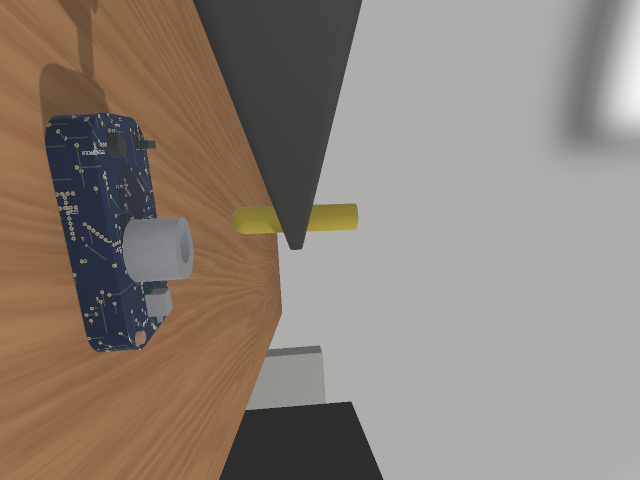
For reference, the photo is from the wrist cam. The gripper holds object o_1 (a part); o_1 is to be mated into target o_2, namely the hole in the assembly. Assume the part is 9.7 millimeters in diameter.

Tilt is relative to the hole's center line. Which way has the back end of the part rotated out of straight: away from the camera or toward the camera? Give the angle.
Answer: Away from the camera, 3°
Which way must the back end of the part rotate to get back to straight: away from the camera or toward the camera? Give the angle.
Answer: Toward the camera, 3°
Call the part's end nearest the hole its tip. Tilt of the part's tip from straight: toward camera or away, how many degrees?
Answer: Toward, 3°
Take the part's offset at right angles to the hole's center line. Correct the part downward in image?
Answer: Yes
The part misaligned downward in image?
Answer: No
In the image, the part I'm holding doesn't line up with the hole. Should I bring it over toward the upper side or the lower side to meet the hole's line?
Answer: lower
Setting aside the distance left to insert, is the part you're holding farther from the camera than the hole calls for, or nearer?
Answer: Farther
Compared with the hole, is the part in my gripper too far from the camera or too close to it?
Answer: It's too far from the camera.
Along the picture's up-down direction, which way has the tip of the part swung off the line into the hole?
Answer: Upward
